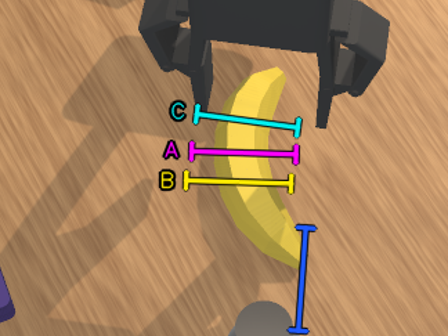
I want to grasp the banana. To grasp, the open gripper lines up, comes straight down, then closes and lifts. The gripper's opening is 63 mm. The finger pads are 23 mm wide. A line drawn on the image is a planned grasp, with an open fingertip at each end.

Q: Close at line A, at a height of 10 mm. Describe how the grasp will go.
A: It's held firmly, and lifts cleanly.
